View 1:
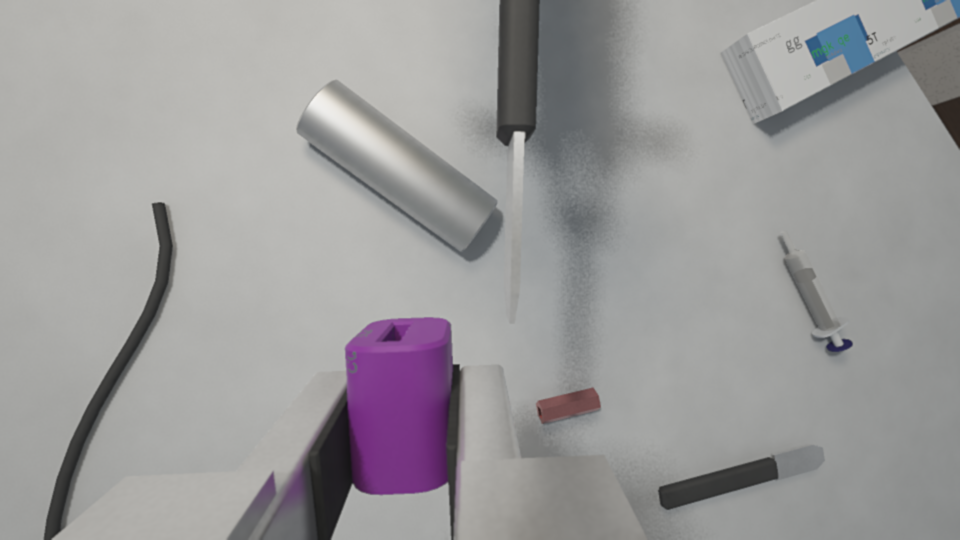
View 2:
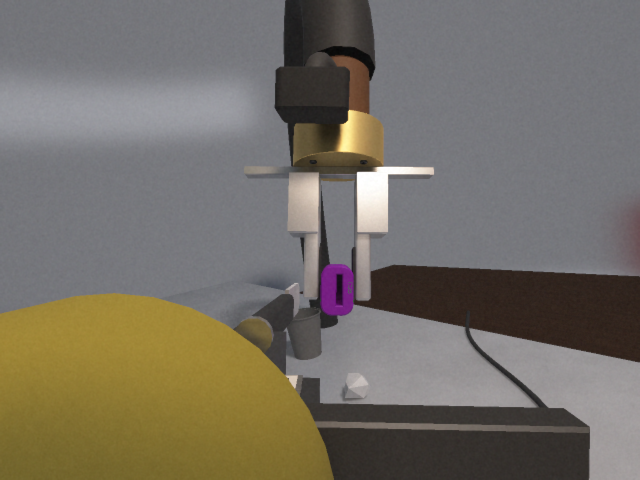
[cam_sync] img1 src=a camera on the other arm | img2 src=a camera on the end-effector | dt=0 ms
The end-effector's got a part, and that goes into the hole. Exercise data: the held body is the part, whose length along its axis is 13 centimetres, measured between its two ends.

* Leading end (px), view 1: (510, 320)
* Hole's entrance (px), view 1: (396, 330)
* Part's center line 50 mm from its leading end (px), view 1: (516, 99)
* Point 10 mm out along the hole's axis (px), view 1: (394, 285)
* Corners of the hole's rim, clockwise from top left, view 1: (394, 322), (410, 321), (398, 340), (378, 341)
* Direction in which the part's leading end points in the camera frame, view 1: [-0.02, 1.00, 0.06]
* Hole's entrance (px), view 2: (339, 290)
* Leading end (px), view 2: (298, 295)
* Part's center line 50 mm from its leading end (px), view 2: (283, 310)
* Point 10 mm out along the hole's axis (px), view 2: (339, 292)
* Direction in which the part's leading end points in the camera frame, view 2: [0.09, 0.01, 1.00]
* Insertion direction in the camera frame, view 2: [0.04, 0.02, 1.00]
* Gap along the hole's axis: 0.6 mm
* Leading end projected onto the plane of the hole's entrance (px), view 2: (298, 295)
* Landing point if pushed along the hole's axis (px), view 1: (510, 322)
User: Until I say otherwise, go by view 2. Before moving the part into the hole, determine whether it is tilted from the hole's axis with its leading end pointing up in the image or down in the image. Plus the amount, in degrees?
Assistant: Up, 1°
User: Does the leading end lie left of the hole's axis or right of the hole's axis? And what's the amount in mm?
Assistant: Left, 25.8 mm
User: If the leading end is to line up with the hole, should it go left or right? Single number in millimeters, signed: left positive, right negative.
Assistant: -25.8
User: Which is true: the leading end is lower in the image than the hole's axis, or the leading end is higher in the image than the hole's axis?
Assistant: Lower
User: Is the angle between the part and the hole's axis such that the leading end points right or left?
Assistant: Right
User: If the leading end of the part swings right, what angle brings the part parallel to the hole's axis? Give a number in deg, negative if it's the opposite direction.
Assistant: -3
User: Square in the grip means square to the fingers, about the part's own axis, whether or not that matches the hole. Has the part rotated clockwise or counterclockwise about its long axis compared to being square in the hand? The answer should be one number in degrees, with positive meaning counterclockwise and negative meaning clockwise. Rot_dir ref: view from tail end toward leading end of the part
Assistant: 0
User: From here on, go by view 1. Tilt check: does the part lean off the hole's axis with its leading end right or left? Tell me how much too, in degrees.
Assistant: Left, 3°
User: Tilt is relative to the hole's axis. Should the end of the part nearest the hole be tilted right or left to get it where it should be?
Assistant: right
